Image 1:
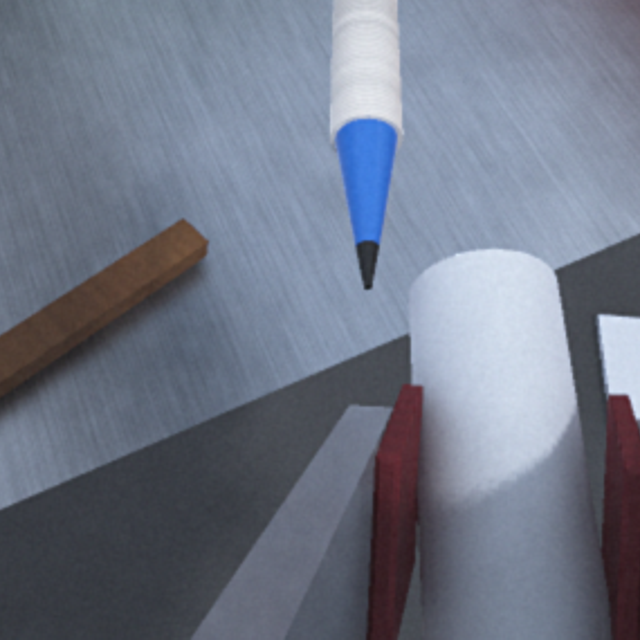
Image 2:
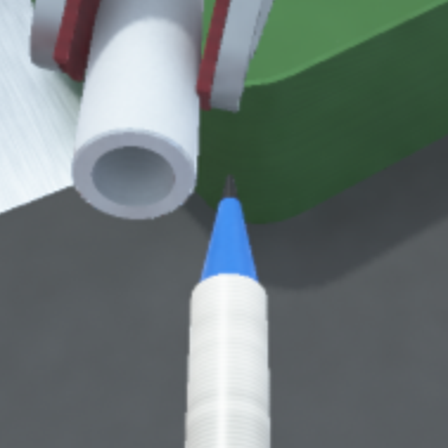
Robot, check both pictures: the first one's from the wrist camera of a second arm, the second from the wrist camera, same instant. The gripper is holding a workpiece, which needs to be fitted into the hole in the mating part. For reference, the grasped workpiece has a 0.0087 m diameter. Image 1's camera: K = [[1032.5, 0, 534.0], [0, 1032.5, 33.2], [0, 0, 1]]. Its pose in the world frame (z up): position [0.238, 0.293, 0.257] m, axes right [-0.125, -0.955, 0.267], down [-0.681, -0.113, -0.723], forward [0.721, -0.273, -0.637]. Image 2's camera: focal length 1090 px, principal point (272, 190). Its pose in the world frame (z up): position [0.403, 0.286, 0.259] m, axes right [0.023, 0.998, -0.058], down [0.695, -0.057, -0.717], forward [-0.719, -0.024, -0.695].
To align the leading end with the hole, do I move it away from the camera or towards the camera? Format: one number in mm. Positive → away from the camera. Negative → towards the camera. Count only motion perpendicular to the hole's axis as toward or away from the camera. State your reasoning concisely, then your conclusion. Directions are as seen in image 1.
Image 1: leading end at (367, 287), hole at (483, 290)
Image 2: leading end at (230, 177), hole at (133, 177)
Let g be the gap along the axis, d the offset away from image 1's camera, and s the offset to the right in image 1
s ≈ -12.2 mm
In image 1 it looks 1.6 mm out along the axis: 0.84 g - 0.53 d - 0.03 s = 1.6
In image 2 it looks -1.3 mm out along the axis: 0.68 g + 0.73 d - 0.01 s = -1.3
Solving: g = 0.2 mm, d = -2.1 mm
So: 2.1
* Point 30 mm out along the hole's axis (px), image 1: (462, 89)
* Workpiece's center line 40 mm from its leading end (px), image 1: (365, 29)
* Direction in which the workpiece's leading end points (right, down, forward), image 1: [0.12, 0.69, -0.72]
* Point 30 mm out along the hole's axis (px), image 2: (114, 364)
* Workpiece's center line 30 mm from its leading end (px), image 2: (228, 364)
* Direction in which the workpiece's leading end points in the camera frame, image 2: [-0.02, -0.69, 0.72]
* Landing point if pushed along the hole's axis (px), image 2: (230, 176)
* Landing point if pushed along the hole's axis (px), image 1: (367, 289)
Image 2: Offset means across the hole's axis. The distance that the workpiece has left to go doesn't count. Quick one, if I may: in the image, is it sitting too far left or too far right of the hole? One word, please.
right
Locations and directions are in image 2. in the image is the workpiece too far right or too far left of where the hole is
too far right
